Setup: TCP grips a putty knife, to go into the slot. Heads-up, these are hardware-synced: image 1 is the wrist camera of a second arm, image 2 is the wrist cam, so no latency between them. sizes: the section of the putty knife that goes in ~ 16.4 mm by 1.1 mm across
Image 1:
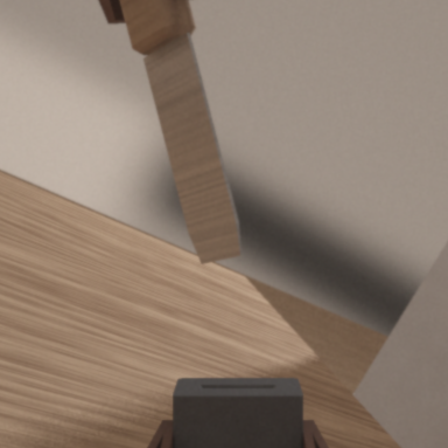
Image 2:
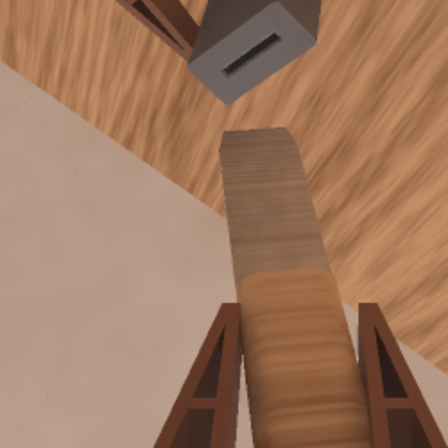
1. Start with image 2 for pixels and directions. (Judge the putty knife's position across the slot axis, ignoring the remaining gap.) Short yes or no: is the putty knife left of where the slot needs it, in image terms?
No
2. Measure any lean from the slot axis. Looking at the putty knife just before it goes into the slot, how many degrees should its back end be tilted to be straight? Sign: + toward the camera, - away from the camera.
-10°
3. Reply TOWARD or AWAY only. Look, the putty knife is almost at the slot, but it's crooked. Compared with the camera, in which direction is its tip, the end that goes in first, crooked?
AWAY
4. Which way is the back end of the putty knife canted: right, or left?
It's canted right.
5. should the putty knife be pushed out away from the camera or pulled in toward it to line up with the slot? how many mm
pushed out away from the camera, 1.7 mm
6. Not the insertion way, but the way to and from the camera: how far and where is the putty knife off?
1.7 mm too close to the camera
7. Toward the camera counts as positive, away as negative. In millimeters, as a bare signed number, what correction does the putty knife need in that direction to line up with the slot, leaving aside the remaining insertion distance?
-1.7
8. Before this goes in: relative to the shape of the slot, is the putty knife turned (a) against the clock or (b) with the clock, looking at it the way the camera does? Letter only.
b
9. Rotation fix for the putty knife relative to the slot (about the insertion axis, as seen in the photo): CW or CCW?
CCW
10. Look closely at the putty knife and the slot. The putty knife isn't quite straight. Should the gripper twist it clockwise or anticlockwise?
anticlockwise
